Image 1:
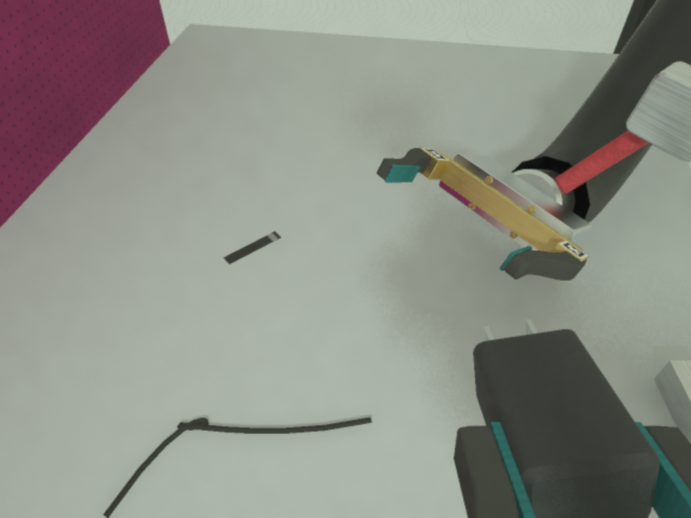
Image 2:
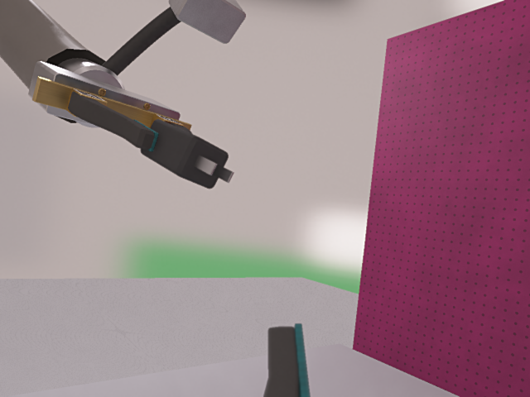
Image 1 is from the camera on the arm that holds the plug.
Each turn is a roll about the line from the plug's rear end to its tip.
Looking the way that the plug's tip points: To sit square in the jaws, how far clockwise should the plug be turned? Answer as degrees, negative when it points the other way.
+10.3
